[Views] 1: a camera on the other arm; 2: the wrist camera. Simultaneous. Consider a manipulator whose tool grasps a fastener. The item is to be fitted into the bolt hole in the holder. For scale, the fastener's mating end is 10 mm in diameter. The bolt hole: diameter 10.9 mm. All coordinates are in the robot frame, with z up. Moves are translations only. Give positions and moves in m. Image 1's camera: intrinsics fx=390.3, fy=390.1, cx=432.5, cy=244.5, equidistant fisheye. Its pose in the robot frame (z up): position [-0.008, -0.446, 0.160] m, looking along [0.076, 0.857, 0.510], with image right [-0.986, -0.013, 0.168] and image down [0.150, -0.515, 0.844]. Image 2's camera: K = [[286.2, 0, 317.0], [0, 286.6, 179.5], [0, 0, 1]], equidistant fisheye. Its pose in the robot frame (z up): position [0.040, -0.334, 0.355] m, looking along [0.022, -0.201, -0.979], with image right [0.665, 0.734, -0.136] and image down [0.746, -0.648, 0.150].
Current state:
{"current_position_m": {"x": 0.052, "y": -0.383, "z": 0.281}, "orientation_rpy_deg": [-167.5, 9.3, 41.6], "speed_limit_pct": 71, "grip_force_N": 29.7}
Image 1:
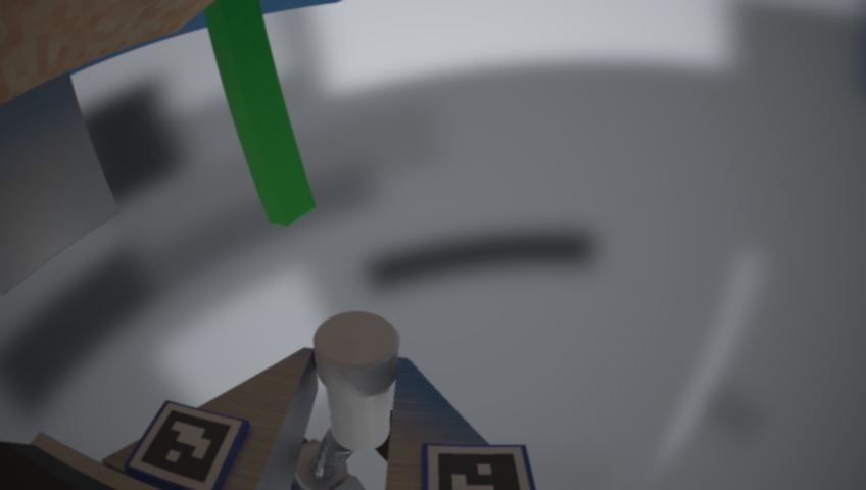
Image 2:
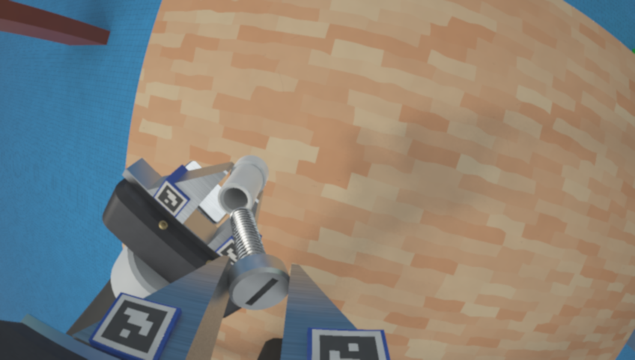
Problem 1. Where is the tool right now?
{"x": 0.052, "y": -0.383, "z": 0.281}
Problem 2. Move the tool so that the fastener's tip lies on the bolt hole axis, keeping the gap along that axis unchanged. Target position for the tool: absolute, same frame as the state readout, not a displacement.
{"x": 0.047, "y": -0.384, "z": 0.282}
